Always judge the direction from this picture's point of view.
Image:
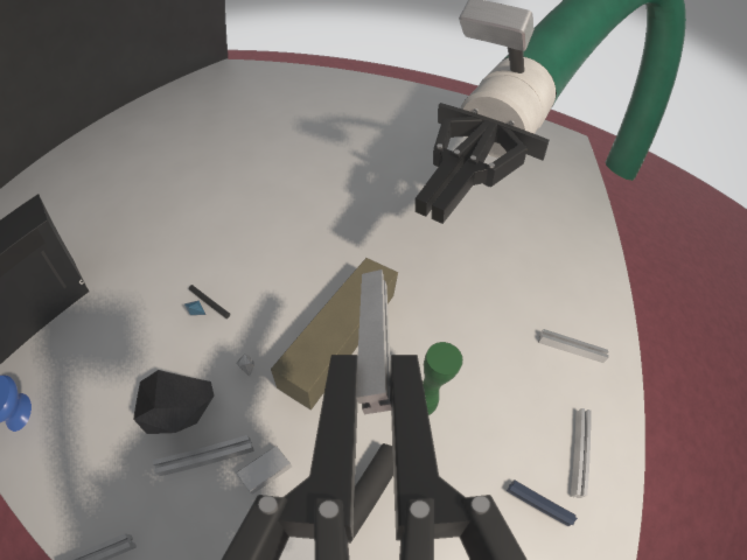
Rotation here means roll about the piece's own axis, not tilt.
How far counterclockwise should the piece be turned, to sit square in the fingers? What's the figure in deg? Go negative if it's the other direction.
-15
